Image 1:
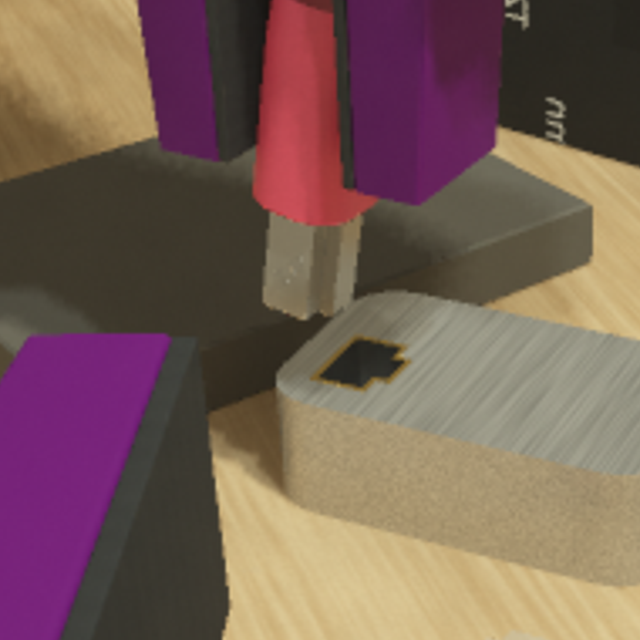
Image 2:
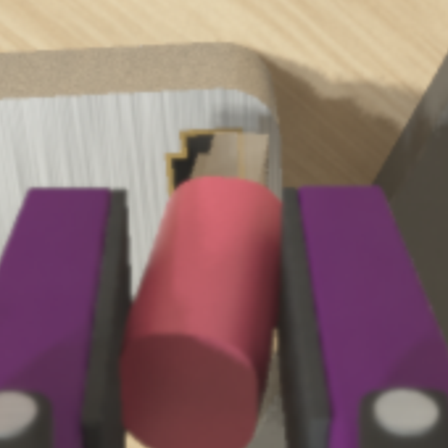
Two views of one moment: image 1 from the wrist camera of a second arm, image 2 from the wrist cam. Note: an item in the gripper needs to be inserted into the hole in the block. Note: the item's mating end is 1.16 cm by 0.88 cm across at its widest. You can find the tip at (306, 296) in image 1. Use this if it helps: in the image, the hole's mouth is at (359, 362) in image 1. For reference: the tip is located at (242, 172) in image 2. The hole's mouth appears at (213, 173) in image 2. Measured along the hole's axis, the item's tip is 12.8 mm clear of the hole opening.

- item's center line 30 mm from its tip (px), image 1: (328, 90)
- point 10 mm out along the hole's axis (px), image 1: (355, 299)
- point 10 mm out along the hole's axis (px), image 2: (214, 207)
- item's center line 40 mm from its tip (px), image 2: (192, 375)
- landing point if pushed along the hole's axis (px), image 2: (239, 130)
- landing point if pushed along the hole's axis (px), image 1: (312, 378)
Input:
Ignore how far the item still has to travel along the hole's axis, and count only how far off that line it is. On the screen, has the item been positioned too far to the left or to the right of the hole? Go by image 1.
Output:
It has been positioned too far to the left.
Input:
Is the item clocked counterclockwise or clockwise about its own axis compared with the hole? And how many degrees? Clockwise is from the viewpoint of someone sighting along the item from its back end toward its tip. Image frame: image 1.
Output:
clockwise, 3°
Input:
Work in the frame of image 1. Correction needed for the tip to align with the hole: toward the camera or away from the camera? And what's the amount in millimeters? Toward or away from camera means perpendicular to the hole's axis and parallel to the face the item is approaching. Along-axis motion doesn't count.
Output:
away, 3.6 mm
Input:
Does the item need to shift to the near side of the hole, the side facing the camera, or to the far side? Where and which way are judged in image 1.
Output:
far
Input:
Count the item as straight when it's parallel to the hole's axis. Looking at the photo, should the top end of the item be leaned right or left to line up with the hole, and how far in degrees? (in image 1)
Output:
Left, 9°
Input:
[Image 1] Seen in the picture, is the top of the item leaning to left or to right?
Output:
right
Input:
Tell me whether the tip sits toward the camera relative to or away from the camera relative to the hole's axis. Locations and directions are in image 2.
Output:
toward
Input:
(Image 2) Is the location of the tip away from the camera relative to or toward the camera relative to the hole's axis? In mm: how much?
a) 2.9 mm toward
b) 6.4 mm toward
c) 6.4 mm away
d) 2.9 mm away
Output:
b
